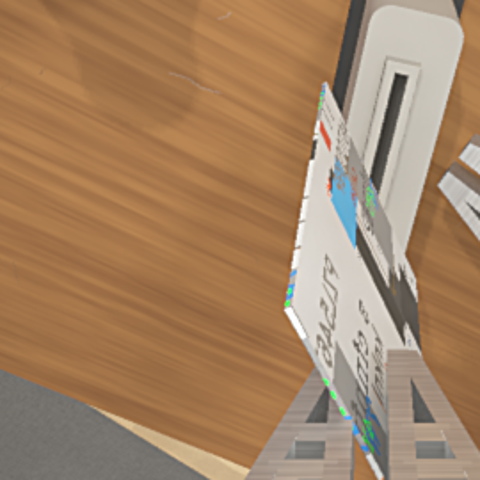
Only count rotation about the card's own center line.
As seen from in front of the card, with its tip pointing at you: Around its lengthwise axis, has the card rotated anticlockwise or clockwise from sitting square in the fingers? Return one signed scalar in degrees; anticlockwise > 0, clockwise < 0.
-22.4
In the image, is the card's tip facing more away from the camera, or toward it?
away
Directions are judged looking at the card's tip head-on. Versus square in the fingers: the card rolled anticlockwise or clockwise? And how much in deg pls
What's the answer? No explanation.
clockwise, 22.4 degrees
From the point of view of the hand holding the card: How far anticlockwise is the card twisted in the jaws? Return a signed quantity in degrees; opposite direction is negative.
+22.4
